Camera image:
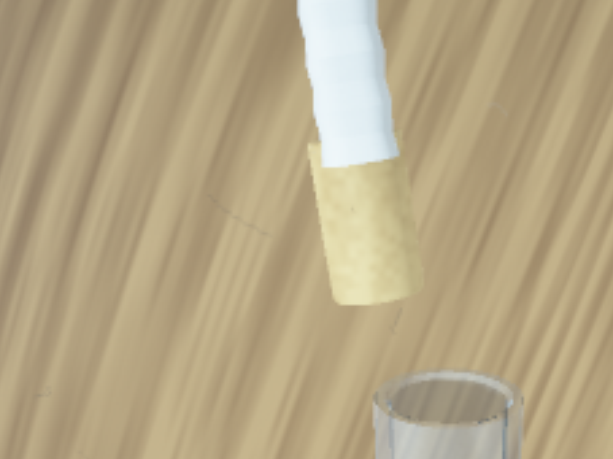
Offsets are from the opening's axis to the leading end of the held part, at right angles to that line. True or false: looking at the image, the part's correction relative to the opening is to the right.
True
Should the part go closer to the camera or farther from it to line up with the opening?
Closer
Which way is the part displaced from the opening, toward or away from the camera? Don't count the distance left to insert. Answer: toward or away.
away
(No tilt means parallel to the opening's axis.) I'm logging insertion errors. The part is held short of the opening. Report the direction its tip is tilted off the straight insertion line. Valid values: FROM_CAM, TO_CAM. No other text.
TO_CAM
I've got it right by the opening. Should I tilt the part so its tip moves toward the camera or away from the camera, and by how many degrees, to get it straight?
Tip away from the camera, 6°
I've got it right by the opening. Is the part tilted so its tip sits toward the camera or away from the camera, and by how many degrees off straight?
Tip toward the camera, 6°
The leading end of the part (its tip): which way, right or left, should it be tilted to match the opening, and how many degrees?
Left, 8°
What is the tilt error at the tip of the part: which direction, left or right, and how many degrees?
Right, 8°
